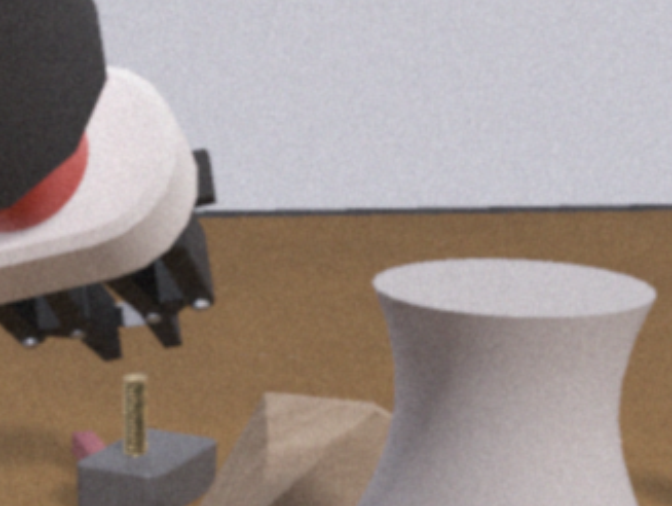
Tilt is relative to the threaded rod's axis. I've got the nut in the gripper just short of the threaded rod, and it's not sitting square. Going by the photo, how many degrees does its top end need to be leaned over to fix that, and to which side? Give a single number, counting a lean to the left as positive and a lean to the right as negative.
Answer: -7.2°

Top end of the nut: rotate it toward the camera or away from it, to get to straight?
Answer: Toward

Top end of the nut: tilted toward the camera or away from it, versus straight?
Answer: Away

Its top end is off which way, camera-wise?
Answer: Away from the camera.
